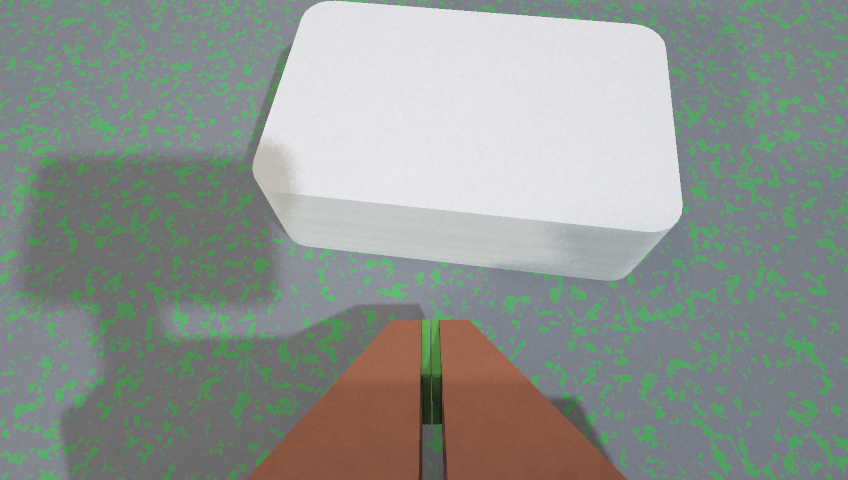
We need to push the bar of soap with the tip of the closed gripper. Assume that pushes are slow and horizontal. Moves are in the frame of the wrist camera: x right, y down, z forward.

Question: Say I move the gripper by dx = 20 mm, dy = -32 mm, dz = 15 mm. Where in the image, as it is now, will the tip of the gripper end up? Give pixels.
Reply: (516, 195)

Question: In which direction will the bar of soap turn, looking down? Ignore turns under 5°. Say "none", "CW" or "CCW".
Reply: CCW

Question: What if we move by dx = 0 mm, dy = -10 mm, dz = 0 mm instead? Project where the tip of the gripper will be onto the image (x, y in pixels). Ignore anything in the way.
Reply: (430, 293)

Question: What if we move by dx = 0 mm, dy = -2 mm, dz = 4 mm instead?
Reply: (430, 329)

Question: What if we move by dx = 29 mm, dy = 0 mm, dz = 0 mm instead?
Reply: (571, 342)

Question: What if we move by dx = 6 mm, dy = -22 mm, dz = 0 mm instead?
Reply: (459, 237)
